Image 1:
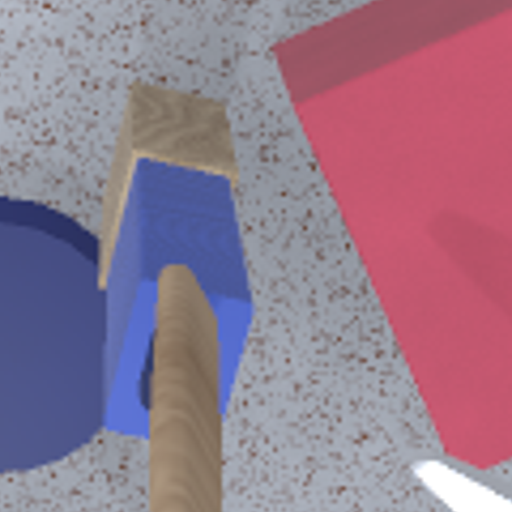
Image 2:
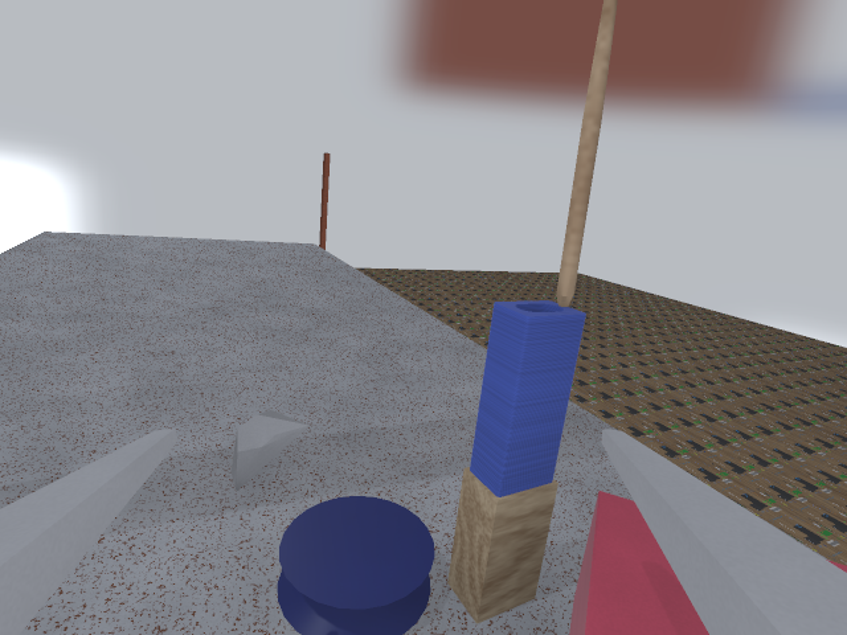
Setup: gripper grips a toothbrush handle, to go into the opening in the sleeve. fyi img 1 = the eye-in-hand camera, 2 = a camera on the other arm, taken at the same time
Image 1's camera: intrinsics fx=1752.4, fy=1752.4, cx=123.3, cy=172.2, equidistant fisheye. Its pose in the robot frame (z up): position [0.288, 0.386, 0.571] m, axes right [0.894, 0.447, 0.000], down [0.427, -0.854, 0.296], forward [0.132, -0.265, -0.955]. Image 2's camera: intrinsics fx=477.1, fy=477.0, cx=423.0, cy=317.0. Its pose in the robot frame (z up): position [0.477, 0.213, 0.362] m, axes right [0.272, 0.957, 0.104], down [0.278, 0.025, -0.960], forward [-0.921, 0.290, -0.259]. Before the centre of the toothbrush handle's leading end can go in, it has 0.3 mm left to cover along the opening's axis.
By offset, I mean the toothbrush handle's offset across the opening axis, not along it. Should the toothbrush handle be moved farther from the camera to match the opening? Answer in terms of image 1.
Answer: Yes
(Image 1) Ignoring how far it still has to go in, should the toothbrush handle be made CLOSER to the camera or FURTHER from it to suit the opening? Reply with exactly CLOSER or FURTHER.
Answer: FURTHER
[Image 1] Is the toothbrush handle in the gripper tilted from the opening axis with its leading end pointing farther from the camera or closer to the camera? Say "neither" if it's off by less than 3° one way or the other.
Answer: neither
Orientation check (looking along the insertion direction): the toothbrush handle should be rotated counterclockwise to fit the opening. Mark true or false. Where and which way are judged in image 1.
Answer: False
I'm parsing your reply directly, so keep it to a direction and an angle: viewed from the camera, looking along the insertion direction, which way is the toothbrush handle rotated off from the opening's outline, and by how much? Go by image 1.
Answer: counterclockwise 40°
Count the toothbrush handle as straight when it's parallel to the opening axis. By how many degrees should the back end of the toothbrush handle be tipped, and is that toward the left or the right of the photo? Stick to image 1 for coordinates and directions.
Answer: 2°, toward the right.
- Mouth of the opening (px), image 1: (178, 367)
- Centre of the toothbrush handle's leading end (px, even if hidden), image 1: (188, 293)
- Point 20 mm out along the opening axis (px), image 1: (182, 424)
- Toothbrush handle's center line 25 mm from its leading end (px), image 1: (187, 358)
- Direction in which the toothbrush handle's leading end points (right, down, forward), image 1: [0.04, -0.29, 0.96]
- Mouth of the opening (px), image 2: (539, 307)
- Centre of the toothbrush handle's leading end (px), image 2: (563, 304)
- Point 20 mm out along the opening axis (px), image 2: (550, 246)
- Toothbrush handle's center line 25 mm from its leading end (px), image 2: (575, 231)
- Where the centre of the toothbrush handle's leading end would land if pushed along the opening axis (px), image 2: (563, 305)
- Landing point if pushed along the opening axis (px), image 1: (188, 292)
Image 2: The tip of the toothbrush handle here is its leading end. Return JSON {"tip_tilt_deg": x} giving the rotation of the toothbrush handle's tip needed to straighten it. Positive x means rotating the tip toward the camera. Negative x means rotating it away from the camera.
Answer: {"tip_tilt_deg": -2}
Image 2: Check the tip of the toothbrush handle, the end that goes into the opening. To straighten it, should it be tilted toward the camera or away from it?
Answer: Away from it
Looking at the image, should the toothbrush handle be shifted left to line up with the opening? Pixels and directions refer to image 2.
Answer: Yes
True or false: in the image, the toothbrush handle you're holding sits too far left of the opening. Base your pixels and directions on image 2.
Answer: False
